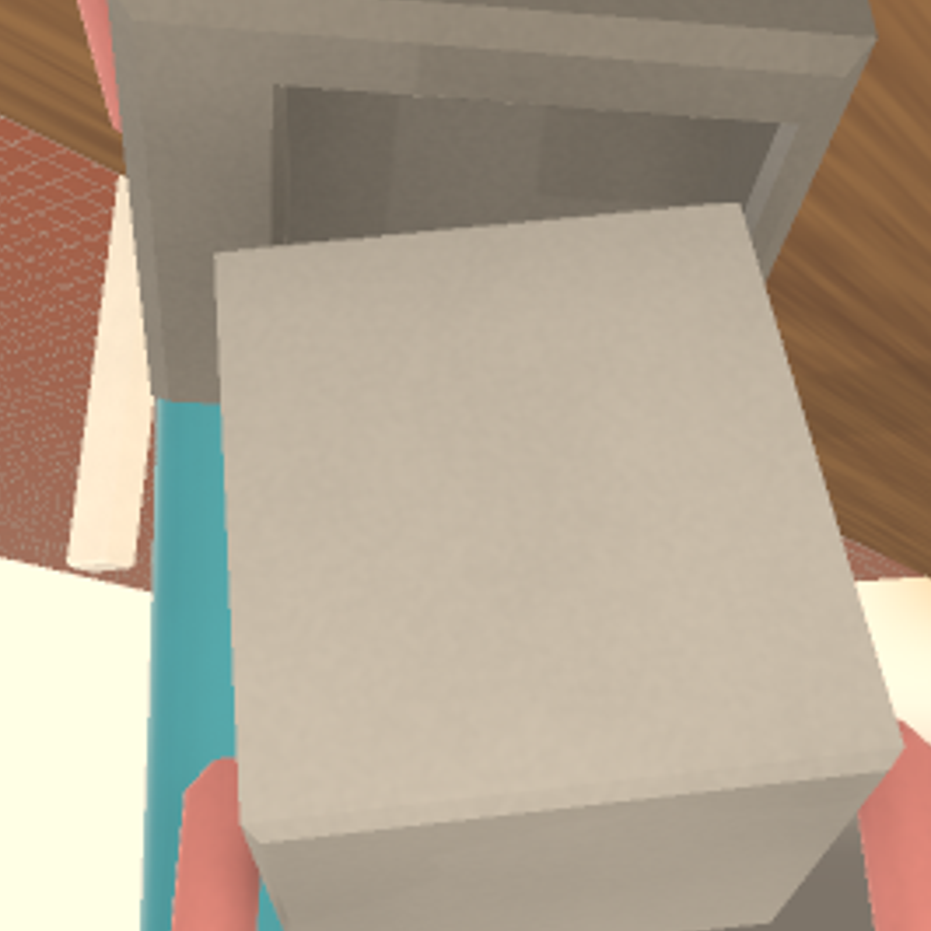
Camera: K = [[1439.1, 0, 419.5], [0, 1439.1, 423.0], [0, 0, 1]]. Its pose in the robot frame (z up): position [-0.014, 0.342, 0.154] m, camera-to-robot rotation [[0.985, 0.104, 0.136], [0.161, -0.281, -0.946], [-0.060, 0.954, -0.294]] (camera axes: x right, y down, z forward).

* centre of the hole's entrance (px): [502, 274]
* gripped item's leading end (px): [473, 367]
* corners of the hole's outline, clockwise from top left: [286, 95], [781, 133], [666, 409], [280, 385]
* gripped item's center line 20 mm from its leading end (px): [510, 597]
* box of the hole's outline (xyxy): [280, 95, 781, 409]
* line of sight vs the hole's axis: 50 degrees
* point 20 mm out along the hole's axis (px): [507, 481]
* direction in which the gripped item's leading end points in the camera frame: [-0.11, -0.84, 0.53]
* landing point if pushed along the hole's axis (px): [472, 270]
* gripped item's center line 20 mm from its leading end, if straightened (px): [476, 596]

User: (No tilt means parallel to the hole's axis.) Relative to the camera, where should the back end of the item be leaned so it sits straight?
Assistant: Toward the camera

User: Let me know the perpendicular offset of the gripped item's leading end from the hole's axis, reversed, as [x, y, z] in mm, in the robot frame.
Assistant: [2.5, 0.0, 0.0]

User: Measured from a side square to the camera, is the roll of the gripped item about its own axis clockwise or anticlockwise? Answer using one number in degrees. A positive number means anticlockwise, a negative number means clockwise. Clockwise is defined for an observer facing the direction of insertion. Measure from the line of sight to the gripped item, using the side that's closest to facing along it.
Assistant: -6

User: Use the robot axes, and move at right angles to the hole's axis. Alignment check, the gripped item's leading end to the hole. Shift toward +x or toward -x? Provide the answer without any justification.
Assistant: +x

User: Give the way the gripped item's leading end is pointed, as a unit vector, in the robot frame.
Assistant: [-0.12, -0.29, -0.95]

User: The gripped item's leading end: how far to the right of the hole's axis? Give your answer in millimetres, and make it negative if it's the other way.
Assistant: -2.5

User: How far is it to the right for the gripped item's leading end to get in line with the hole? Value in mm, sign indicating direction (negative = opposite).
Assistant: 2.5

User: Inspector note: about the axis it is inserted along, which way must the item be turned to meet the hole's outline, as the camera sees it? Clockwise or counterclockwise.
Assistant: clockwise

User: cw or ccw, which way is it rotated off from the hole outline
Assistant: ccw

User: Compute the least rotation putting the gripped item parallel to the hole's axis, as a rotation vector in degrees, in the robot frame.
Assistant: [0, -7, 2]

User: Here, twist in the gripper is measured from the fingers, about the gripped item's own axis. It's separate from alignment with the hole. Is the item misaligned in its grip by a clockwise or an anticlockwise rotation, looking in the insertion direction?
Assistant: Clockwise

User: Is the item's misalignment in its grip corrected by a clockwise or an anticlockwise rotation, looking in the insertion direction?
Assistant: Anticlockwise

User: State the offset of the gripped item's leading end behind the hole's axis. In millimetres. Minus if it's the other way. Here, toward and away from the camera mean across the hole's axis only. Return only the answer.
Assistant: -0.6

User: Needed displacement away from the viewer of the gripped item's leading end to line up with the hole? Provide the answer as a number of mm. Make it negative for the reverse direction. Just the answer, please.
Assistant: 0.6
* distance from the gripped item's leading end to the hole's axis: 2.5 mm
